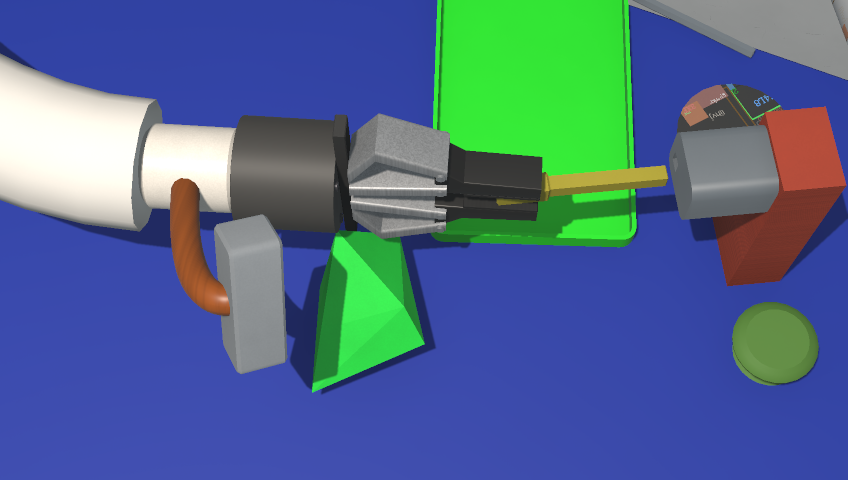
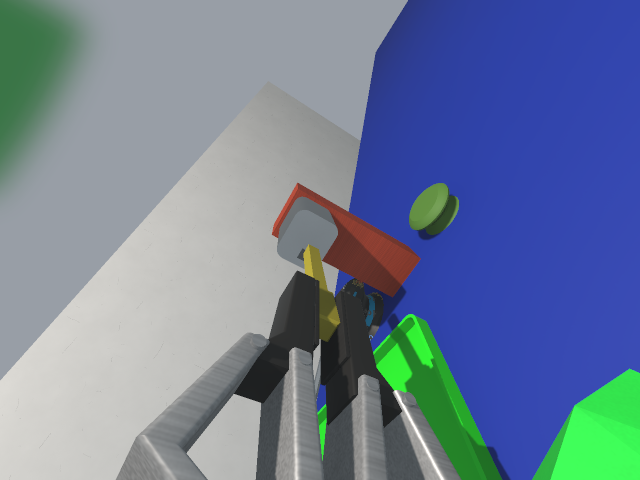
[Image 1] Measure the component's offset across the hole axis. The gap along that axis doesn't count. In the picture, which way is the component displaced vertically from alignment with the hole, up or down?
Down
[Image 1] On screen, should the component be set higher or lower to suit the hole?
higher
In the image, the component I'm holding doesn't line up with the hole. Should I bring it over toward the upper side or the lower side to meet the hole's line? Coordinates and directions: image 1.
upper
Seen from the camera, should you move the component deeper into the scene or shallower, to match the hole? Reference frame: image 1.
Deeper
